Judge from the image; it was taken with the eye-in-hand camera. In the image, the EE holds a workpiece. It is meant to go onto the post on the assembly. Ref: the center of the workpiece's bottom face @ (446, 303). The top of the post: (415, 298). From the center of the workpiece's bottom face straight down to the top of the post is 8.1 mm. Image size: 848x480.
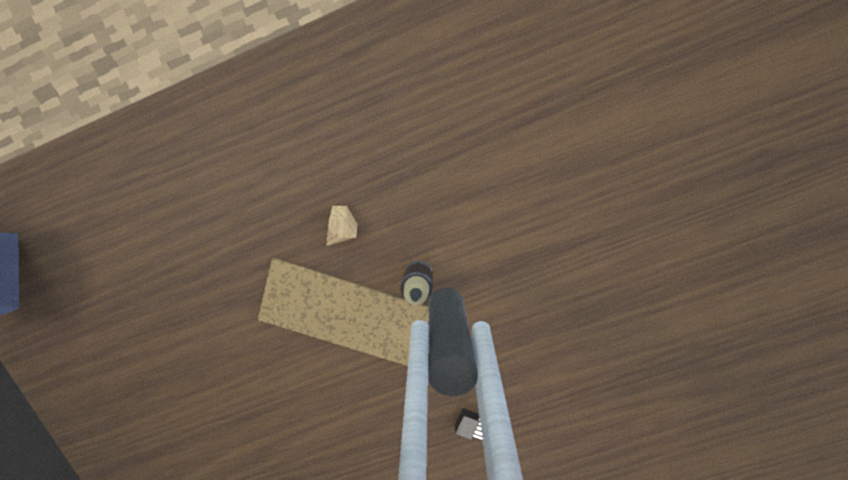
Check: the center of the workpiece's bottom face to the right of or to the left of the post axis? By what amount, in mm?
right, 15.7 mm
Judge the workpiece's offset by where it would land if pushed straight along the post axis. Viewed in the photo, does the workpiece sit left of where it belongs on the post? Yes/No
No
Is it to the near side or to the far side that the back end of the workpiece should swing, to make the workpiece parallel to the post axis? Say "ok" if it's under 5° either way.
near side
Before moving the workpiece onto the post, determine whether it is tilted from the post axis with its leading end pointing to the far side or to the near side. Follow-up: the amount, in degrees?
near side, 8°
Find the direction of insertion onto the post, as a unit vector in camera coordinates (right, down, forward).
[0.03, -0.18, 0.98]
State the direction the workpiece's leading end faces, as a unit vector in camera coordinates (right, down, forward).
[0.02, -0.31, 0.95]
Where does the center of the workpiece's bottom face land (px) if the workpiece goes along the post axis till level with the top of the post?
(445, 297)
